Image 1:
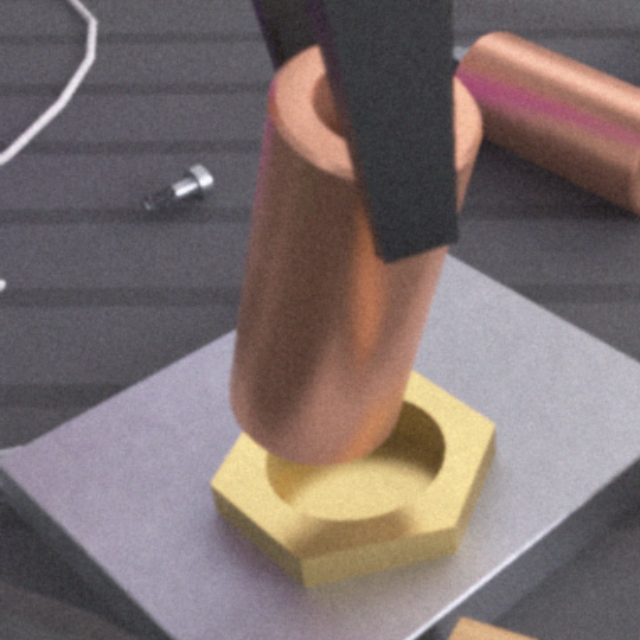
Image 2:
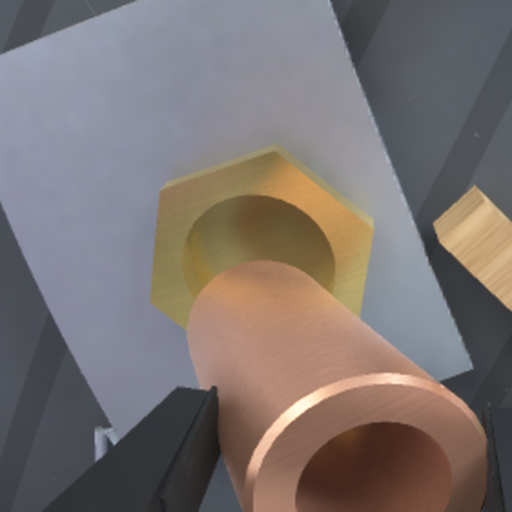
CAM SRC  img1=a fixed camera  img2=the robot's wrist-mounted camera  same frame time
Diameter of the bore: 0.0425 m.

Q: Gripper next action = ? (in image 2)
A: Swing the grasped tube's tail end 13 deg left and 14 deg away from the camera, pivoting on its tip. Move the grasped tube 5.6 mm left and 6.7 mm toward the camera. Then guide it straight in.
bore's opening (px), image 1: [356, 453]
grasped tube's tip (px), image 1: [316, 393]
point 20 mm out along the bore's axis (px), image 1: [347, 388]
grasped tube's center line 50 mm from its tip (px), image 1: [349, 240]
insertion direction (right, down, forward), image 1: [0.02, 0.82, 0.57]
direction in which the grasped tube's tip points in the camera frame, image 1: [-0.25, 0.67, 0.70]
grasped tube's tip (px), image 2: [263, 334]
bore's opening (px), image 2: [258, 268]
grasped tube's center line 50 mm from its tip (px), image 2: [313, 408]
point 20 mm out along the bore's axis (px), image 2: [249, 297]
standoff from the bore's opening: 24.5 mm
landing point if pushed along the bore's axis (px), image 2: [272, 295]
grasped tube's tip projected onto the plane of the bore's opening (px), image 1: [328, 473]
